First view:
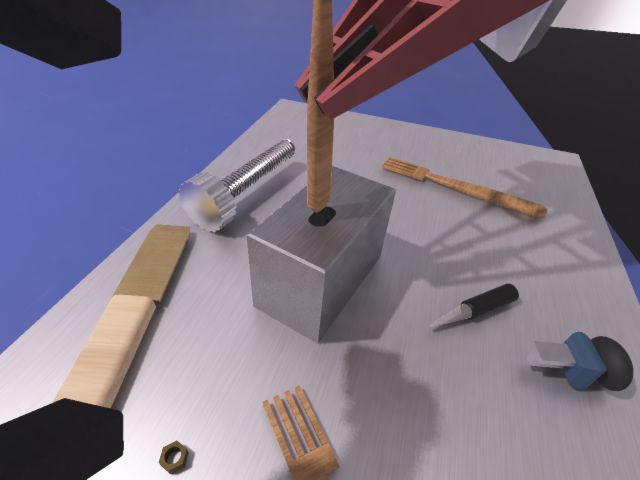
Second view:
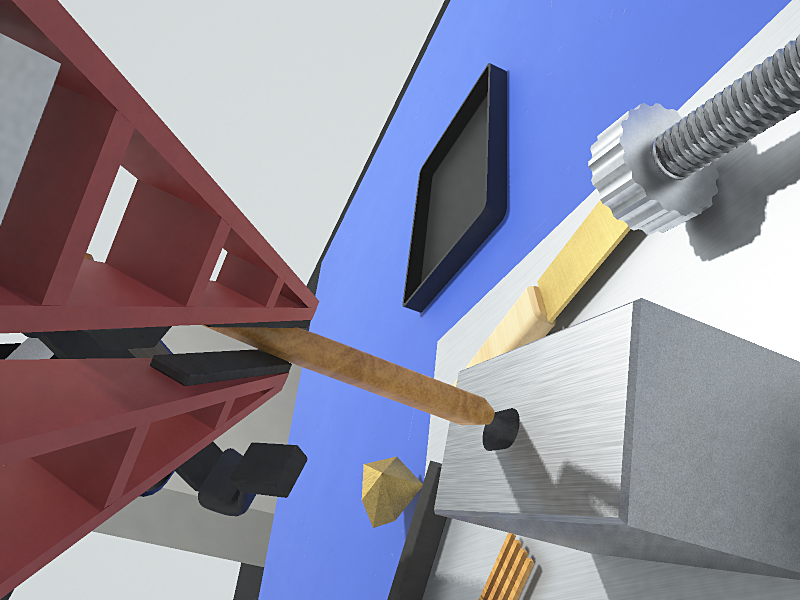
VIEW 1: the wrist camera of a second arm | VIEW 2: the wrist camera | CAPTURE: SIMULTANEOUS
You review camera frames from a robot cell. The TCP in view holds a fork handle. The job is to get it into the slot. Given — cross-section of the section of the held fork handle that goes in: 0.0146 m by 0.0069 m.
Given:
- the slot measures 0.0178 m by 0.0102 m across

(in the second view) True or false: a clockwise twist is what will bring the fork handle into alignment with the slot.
False
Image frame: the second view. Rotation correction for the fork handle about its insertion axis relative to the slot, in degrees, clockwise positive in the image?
-5.3
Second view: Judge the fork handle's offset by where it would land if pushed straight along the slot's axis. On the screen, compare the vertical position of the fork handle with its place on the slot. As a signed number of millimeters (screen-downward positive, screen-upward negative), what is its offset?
-2 mm
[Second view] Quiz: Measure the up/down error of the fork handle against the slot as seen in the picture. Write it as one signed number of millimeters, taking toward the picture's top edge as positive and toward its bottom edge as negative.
+2 mm
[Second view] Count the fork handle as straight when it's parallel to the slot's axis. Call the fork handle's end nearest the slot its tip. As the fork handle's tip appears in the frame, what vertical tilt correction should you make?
Tip tilted up
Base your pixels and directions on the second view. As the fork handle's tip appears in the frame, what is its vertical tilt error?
Tip tilted down
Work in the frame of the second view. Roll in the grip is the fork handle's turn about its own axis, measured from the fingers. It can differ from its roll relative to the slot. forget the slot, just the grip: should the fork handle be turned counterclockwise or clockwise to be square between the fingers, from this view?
clockwise
